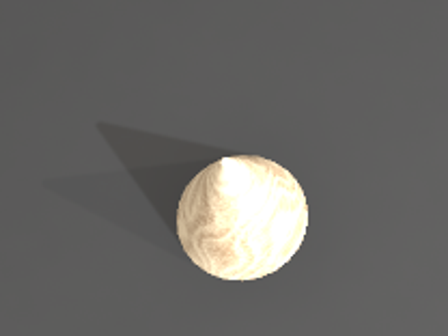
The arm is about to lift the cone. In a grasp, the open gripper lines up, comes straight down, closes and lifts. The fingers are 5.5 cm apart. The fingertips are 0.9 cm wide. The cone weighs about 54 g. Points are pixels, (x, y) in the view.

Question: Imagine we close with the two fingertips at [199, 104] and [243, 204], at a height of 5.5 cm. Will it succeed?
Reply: Yes.
